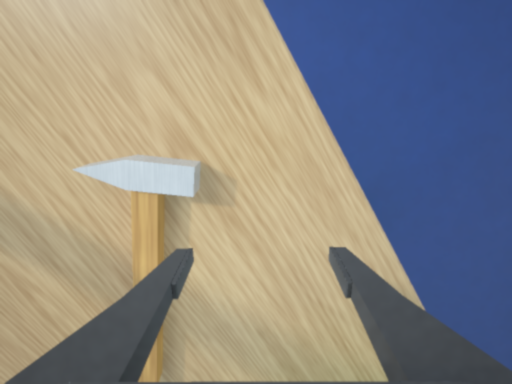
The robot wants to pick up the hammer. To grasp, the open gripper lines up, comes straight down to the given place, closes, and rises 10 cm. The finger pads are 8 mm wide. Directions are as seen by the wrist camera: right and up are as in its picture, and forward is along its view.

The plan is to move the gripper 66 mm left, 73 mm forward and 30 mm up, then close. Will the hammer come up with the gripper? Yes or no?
Yes

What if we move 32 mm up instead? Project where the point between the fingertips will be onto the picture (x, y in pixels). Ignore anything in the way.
(260, 190)

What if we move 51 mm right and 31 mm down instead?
(362, 316)

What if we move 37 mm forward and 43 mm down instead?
(259, 308)

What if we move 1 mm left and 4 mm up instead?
(259, 245)

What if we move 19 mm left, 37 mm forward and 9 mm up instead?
(229, 226)

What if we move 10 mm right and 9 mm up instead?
(280, 236)

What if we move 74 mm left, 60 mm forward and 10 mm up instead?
(156, 221)

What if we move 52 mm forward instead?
(259, 237)
